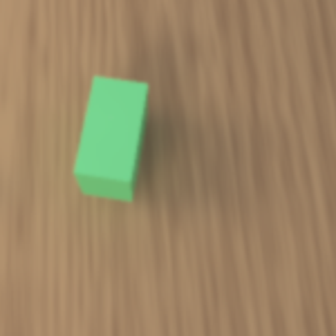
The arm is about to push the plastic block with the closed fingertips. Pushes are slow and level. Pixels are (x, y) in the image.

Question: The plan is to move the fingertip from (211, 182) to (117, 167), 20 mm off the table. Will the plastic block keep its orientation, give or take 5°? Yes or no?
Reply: No
